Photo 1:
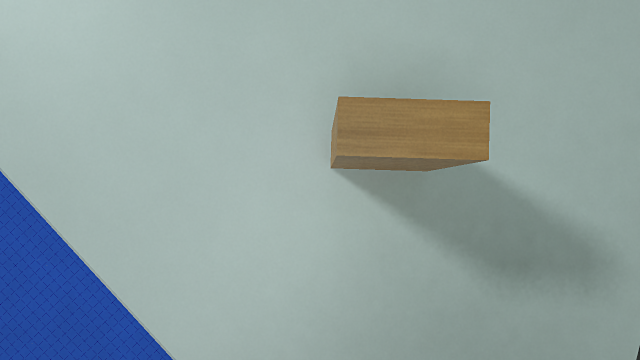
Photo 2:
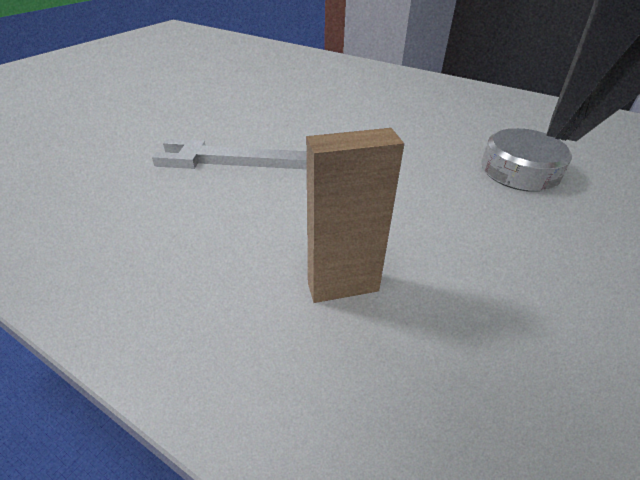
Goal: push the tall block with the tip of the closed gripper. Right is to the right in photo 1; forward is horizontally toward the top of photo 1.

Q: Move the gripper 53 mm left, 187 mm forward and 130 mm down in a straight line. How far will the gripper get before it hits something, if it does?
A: About 94 mm
